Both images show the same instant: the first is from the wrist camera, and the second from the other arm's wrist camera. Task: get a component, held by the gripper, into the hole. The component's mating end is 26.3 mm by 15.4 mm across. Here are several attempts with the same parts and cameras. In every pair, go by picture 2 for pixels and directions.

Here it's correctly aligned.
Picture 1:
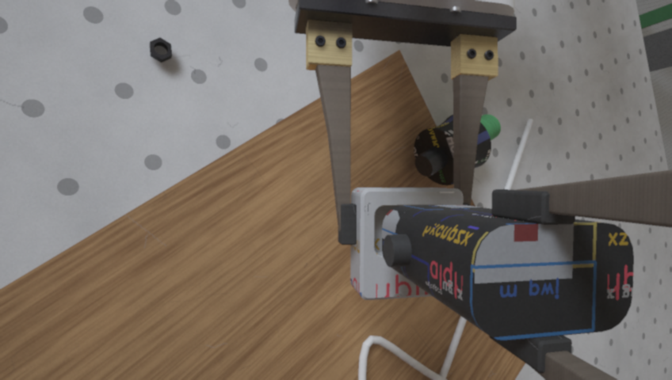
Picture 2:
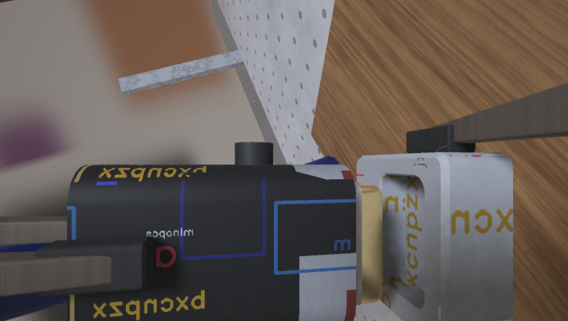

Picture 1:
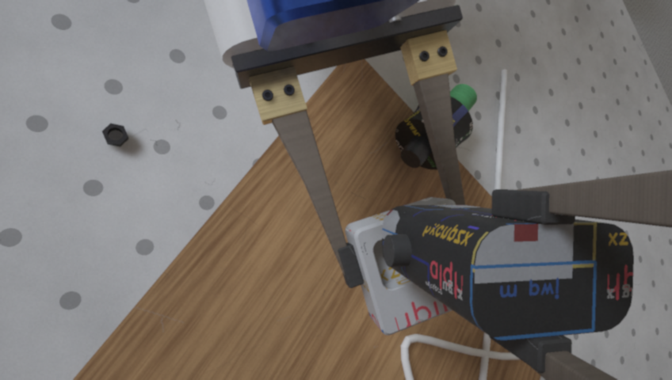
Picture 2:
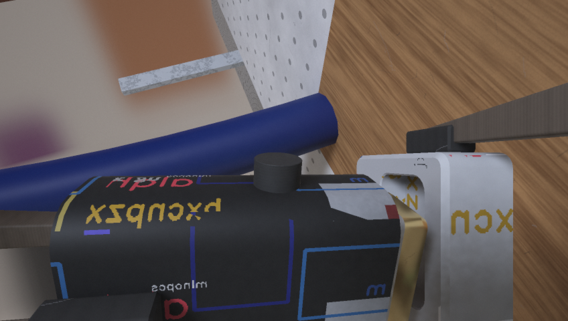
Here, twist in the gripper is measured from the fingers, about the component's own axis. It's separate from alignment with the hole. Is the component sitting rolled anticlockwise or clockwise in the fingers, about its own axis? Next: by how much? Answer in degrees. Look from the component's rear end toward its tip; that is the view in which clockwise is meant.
0°
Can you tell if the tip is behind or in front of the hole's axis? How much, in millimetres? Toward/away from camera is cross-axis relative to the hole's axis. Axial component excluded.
7.2 mm in front
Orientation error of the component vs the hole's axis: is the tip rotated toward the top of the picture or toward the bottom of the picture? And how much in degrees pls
0°
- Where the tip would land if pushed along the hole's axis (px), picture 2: [419, 256]

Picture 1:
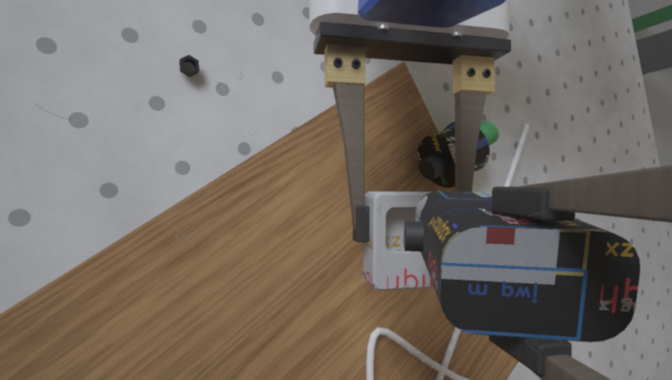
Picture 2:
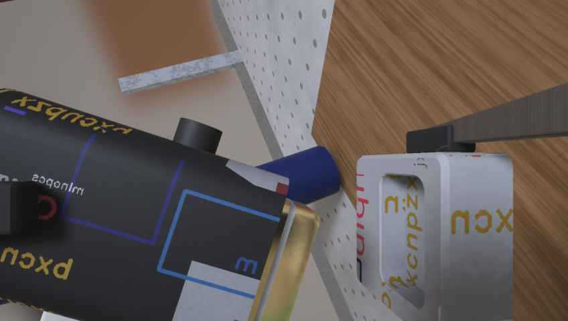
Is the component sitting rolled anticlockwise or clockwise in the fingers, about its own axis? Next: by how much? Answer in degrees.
1° clockwise
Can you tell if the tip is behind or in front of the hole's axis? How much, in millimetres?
6.0 mm in front
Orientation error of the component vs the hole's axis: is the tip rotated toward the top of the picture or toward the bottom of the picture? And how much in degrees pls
19° down
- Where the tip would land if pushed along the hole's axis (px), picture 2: [417, 261]
